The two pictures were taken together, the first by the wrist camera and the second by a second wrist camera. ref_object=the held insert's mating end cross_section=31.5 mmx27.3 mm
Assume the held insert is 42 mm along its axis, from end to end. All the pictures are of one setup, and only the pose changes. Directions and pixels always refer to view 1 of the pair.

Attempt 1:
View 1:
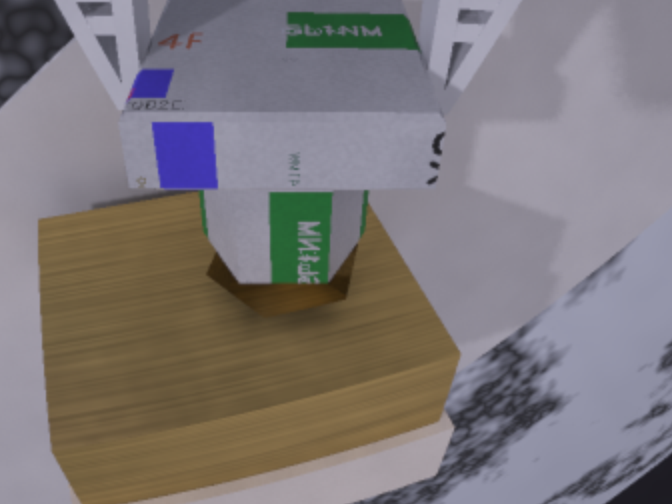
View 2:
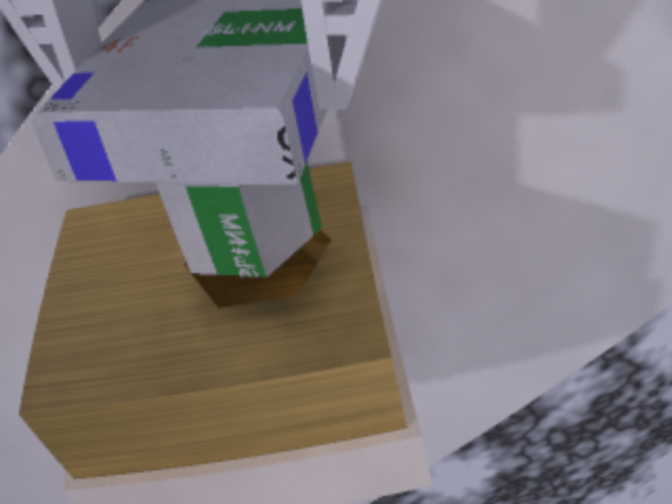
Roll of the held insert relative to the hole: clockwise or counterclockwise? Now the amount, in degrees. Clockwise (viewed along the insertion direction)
17° clockwise

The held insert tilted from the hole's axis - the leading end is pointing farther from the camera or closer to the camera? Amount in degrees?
0°

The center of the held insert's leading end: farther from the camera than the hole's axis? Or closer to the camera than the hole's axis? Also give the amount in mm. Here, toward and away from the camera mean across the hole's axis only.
0.0 mm

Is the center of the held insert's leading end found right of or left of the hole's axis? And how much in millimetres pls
0.1 mm left

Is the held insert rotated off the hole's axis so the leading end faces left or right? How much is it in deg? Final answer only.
1° right
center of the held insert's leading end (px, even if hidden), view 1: (284, 236)
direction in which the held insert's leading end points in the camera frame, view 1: [-0.04, 0.81, 0.59]

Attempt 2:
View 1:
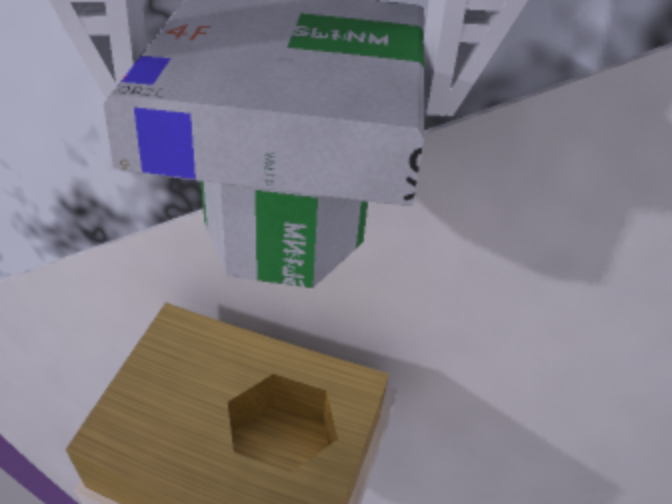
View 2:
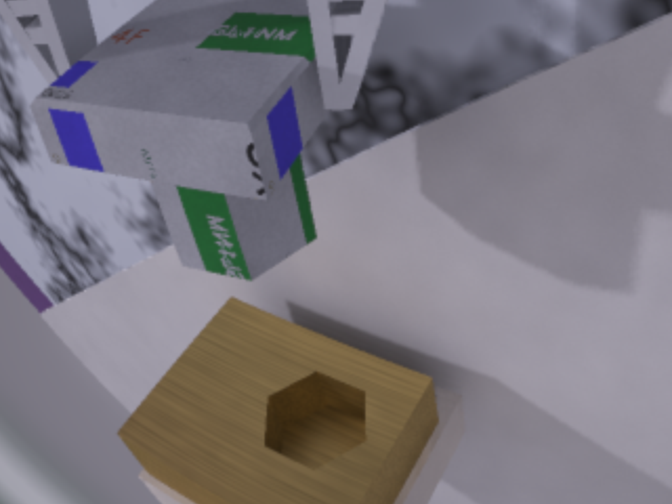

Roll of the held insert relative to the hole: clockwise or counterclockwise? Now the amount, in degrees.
12° counterclockwise

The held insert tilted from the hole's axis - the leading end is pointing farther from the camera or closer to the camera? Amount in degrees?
1° closer

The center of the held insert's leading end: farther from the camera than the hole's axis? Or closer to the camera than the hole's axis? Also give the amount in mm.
0.1 mm closer

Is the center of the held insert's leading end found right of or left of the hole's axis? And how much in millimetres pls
0.0 mm

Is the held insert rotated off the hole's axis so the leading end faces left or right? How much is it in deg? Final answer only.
0°
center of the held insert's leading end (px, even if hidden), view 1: (282, 236)
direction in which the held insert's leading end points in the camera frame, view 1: [-0.06, 0.81, 0.58]

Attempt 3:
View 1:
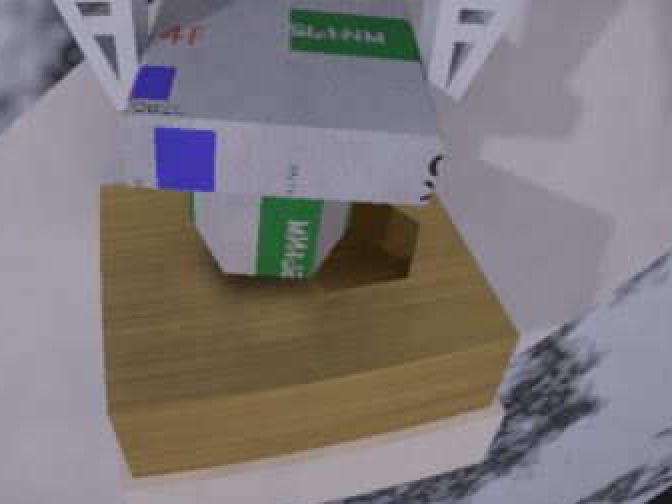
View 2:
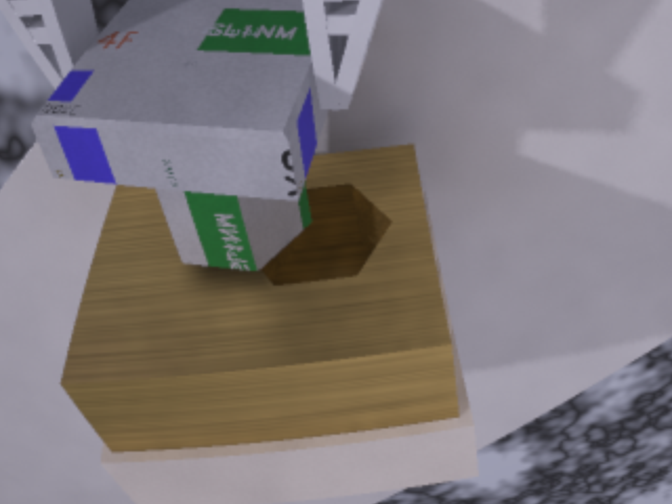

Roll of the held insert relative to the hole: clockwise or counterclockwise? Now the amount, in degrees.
13° clockwise

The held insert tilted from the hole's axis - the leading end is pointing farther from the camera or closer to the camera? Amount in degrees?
4° farther

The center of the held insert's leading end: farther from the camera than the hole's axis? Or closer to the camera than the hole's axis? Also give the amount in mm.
1.3 mm closer

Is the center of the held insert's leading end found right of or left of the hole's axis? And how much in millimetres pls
15.7 mm left

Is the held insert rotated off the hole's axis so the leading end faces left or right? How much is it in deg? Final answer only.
4° left
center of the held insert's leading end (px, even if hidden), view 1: (268, 225)
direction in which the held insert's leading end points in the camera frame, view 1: [-0.13, 0.76, 0.64]

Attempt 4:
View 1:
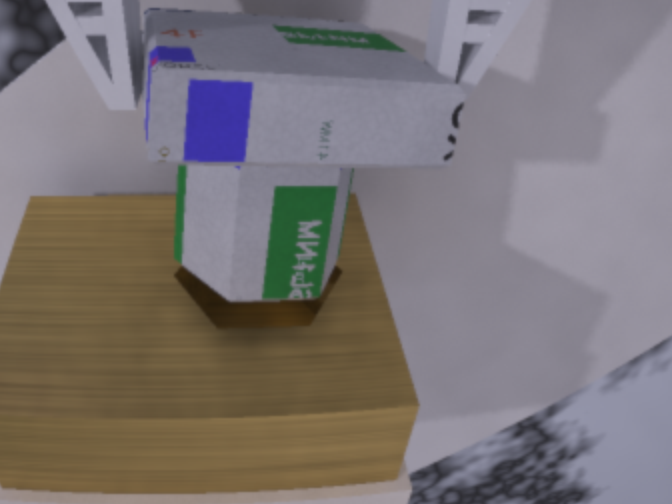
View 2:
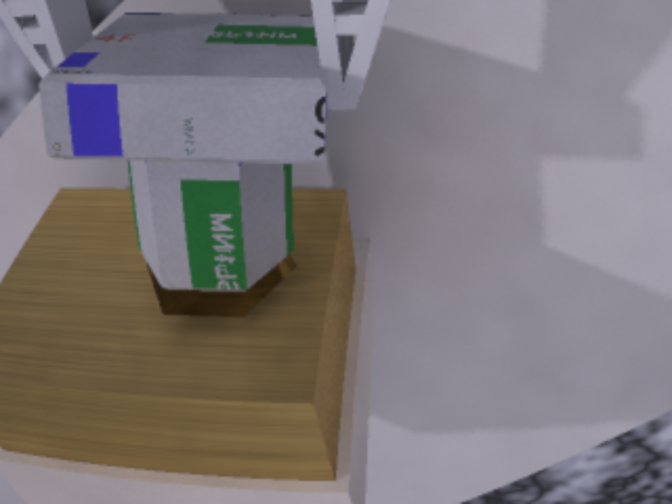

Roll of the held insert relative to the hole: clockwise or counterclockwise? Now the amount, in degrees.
7° counterclockwise

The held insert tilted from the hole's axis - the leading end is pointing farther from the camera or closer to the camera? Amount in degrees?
10° closer

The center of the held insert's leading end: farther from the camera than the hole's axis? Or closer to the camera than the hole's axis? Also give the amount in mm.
0.0 mm

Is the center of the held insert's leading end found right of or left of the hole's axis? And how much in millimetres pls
0.2 mm left

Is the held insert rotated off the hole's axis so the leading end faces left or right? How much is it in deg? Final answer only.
4° left
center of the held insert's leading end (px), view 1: (258, 262)
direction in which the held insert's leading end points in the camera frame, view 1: [-0.14, 0.92, 0.36]

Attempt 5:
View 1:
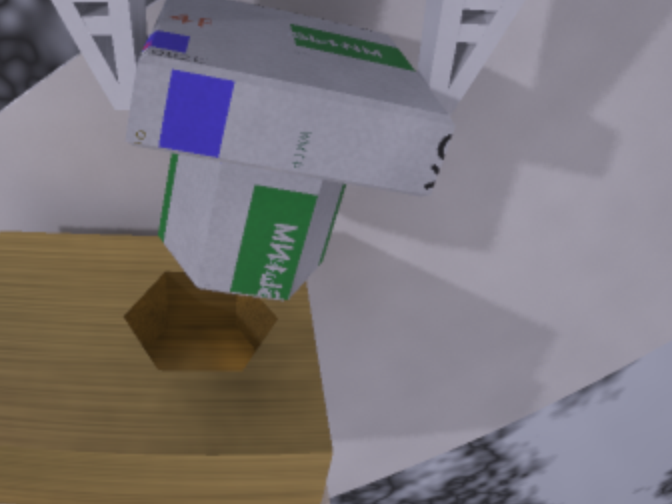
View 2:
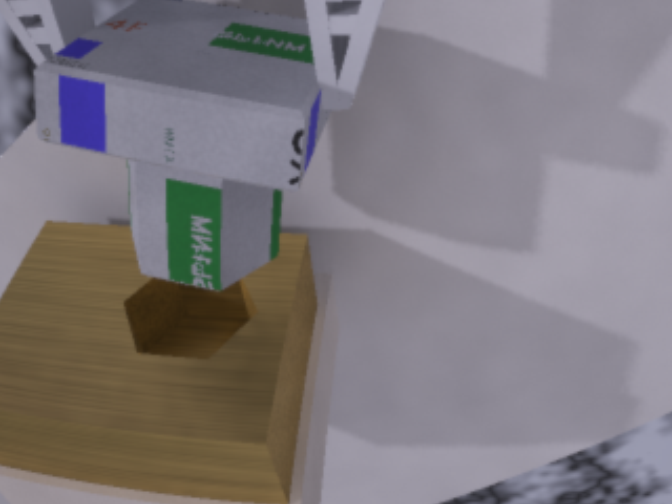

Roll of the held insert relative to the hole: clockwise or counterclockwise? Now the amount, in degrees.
2° clockwise

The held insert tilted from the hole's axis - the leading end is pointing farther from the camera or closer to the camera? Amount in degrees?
8° closer

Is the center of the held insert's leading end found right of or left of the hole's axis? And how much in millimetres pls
7.6 mm right

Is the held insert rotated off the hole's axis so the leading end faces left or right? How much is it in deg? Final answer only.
9° left
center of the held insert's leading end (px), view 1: (240, 254)
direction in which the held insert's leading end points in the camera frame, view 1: [-0.25, 0.88, 0.40]

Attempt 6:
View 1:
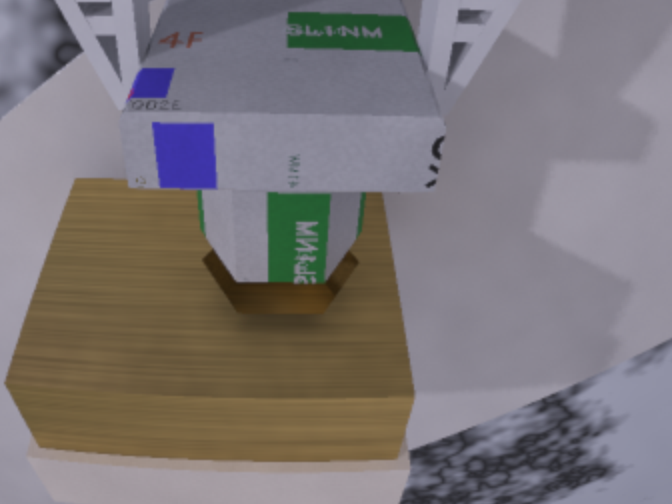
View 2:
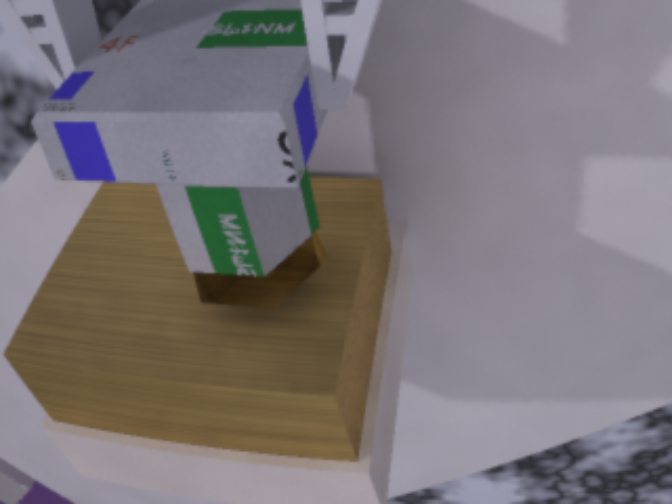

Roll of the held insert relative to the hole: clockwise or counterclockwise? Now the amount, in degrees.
0°

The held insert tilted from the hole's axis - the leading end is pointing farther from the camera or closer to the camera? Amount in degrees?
0°

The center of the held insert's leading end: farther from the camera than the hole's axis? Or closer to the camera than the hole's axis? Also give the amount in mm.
0.0 mm

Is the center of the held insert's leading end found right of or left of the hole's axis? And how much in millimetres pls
0.0 mm

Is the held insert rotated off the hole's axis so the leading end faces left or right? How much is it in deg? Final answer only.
0°
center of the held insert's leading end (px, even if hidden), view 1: (281, 235)
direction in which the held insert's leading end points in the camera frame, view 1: [-0.06, 0.80, 0.59]
